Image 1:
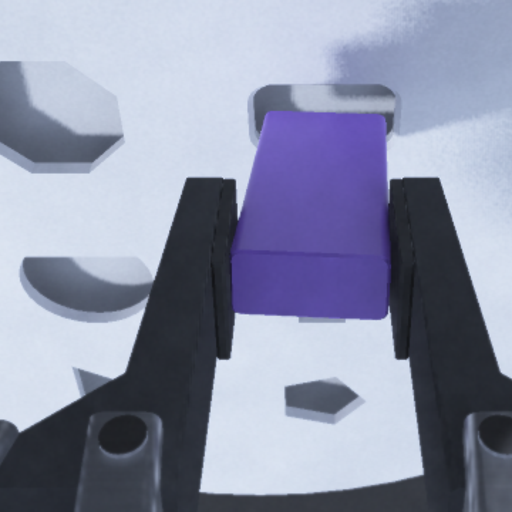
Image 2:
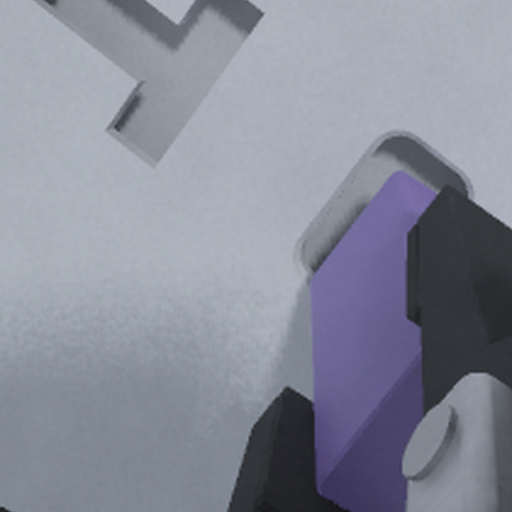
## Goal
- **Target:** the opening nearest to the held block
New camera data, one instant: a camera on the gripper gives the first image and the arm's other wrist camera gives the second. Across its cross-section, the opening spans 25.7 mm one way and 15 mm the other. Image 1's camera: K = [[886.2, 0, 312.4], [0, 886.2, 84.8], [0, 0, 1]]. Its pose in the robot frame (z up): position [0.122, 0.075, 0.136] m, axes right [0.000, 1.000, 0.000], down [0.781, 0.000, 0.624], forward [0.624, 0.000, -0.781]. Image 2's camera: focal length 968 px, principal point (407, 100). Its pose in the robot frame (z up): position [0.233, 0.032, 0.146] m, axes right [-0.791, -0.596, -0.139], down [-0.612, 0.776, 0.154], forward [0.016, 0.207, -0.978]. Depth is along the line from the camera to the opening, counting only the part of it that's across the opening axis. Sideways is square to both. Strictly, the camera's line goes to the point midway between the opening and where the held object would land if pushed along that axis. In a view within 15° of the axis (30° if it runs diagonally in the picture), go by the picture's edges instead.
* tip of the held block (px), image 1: (324, 137)
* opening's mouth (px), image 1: (324, 120)
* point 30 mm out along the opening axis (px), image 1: (326, 247)
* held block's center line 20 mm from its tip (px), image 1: (318, 196)
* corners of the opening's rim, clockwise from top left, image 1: (251, 87), (397, 87), (392, 150), (255, 150)
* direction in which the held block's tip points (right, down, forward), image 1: [0.06, -0.39, 0.92]
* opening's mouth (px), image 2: (381, 227)
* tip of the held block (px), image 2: (380, 245)
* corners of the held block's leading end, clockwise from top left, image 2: (396, 165), (456, 206), (365, 322), (305, 285)
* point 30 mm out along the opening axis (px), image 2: (337, 303)
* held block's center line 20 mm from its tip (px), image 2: (395, 315)
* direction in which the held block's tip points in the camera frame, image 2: [-0.11, -0.26, 0.96]
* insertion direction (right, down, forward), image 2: [0.14, -0.15, 0.98]
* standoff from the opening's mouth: 6 mm
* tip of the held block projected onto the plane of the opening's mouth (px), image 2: (388, 232)
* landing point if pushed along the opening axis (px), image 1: (324, 115)

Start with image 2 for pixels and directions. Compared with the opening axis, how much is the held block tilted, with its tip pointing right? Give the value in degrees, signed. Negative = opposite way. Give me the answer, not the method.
-16

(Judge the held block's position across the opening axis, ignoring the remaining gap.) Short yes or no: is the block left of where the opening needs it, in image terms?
No

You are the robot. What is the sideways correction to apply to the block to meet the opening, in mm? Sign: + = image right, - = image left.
-1 mm

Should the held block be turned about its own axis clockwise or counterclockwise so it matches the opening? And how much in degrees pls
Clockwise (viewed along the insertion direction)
0 degrees

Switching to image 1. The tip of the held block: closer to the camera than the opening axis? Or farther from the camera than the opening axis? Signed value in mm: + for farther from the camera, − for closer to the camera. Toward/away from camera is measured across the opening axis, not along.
-1
